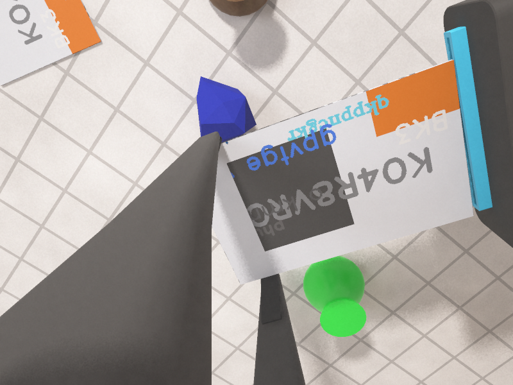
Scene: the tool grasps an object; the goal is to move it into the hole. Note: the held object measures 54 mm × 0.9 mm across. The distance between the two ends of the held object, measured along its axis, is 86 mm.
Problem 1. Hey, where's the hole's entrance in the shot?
(462,128)

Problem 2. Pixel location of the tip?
(464,144)

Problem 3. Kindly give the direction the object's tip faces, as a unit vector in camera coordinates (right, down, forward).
[0.94, -0.31, -0.15]

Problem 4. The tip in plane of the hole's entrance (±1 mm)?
yes

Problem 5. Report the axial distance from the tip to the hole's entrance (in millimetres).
0.2 mm

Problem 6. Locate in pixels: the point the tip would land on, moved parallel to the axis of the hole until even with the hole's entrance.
(464,144)

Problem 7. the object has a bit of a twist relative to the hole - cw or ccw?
cw

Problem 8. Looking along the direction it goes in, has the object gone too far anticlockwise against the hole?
No

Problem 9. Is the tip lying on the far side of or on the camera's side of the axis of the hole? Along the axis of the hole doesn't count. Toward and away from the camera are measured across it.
far side

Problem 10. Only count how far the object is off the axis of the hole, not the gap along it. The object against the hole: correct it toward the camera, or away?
toward the camera
